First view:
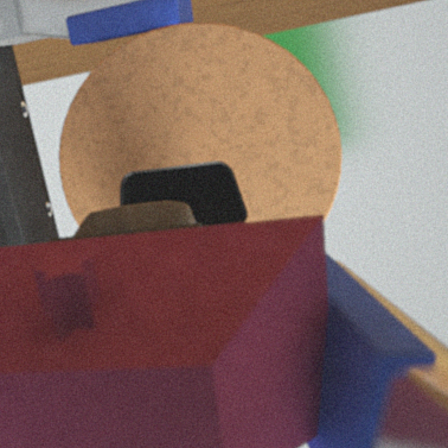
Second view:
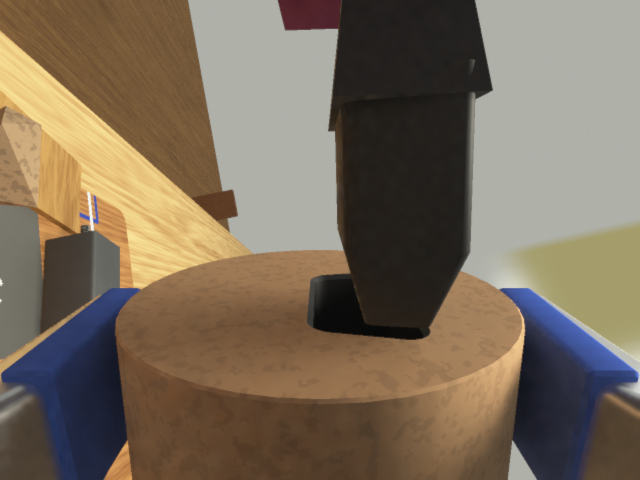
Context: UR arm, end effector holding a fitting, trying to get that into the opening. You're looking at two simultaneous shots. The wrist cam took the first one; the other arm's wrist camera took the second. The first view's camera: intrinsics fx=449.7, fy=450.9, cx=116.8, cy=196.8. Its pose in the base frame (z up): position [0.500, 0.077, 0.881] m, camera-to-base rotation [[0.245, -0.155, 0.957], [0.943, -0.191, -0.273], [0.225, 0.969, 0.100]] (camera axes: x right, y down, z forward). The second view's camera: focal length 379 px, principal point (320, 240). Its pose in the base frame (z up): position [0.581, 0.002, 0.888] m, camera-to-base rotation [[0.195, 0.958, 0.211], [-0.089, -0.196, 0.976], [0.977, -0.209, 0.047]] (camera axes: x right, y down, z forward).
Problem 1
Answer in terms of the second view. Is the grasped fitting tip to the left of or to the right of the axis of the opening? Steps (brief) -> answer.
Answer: Tip at (388, 306), opening at (358, 297)
Gap along the axis ≈ 1.8 mm
Pushed straight in, it lands at (387, 317)
Its miss has a component of 29.3 px right
Scale that way ≈ 6.52 px/mm
Offset = 29.3 / 6.52 = 4.5 mm
=> Right

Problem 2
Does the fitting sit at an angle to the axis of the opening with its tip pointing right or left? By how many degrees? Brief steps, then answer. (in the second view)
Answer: Tip at (388, 306)
30 mm back along its center line: (387, 85)
If it were straight, that would be at (396, 83)
The difference has a component of 8.7 px left
At about 7.88 px/mm, that's 8.7 / 7.88 = 1.1 mm
Its tail end leans asin(1.1 / 30) = 2° that way, so its tip points right
=> 2° right

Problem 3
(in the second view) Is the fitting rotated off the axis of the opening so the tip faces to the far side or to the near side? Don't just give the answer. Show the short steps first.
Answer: If it were straight, the fitting would be seen about 69° from end-on
It's seen about 71° from end-on
Its tail end leans 71 - 69 = 2° to the far side, so its tip points to the near side
=> Near side

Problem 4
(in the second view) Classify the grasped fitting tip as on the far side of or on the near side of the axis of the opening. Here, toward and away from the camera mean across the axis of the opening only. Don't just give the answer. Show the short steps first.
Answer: The second view: tip at (388, 306), opening at (358, 297)
The first view: tip at (144, 219), opening at (178, 199)
Let g be the gap along the axis, d the offset away from the second view's camera, and s the offset to the right in the second view
s ≈ 4.5 mm
In the second view it looks -1.0 mm out along the axis: 0.94 g + 0.34 d - 0.01 s = -1.0
In the first view it looks -6.8 mm across the axis (right is positive): 0.98 d + 0.19 s = -6.8
Solving: g = 1.8 mm, d = -7.8 mm
=> Near side
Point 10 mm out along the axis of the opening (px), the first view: (174, 216)
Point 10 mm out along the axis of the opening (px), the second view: (360, 238)
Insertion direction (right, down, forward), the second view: [0.00, 0.98, 0.20]
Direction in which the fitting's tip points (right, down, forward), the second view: [0.03, 0.99, 0.16]
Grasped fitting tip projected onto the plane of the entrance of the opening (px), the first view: (145, 216)

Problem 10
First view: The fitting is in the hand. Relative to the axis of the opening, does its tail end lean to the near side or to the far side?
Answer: Near side

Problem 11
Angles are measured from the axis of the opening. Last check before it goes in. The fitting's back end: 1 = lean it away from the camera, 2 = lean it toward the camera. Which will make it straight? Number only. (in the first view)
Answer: 1
